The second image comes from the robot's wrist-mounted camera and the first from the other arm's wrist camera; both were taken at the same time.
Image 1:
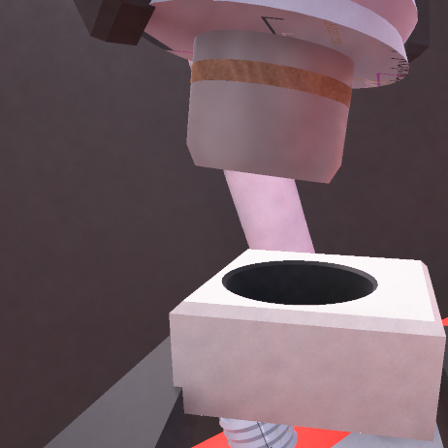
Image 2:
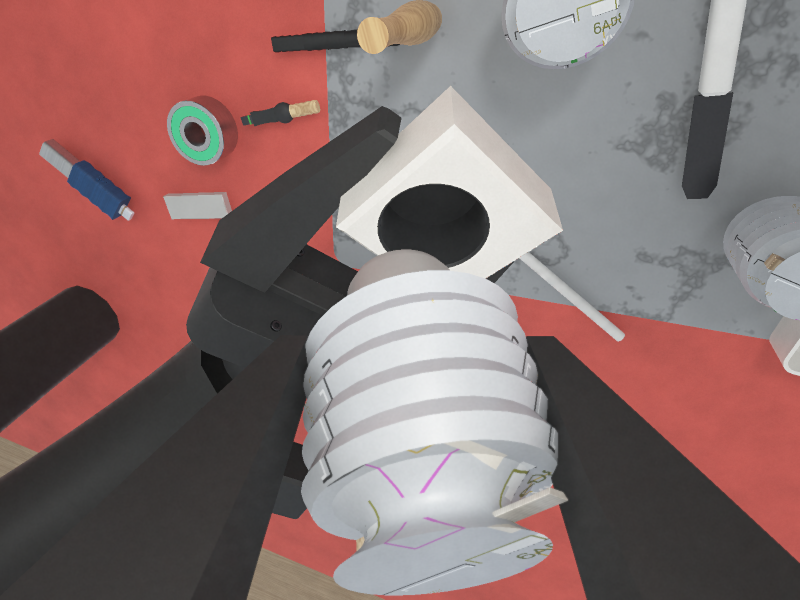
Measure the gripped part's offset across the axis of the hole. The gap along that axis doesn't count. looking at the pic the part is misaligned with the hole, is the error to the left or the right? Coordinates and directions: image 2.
to the left
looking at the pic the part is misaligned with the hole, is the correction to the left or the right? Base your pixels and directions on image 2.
to the right
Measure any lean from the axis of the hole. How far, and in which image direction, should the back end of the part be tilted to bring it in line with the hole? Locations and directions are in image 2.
7.5° to the left
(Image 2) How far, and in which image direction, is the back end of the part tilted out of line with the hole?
7.5° to the right
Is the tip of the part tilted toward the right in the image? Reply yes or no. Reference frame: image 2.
no
